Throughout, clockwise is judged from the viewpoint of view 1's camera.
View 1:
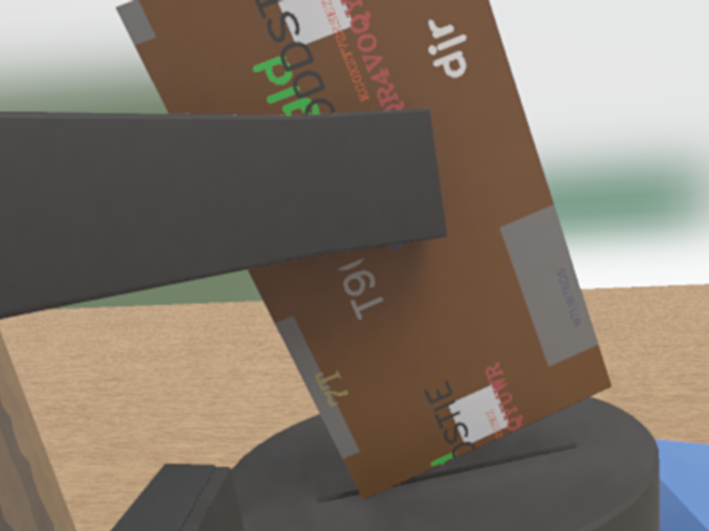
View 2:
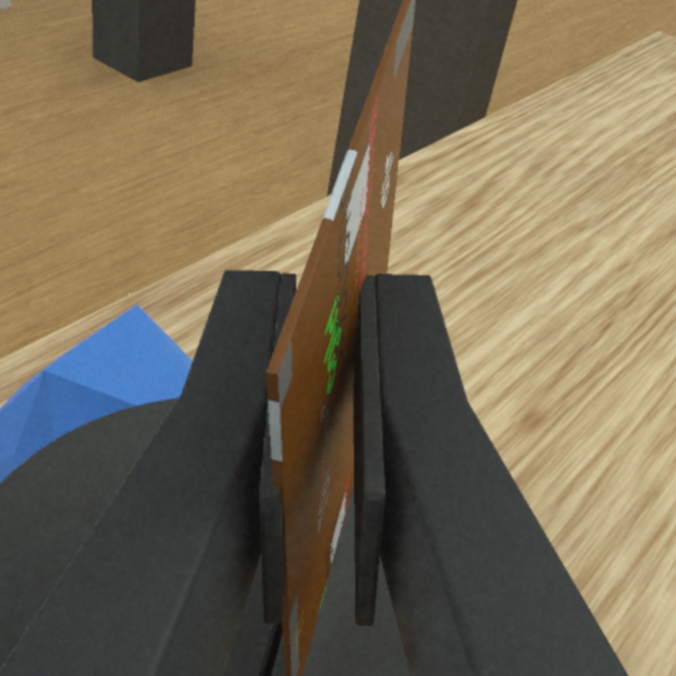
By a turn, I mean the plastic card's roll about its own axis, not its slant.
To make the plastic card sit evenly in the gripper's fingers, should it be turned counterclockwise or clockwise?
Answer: counterclockwise
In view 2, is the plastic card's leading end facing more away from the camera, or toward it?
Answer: away
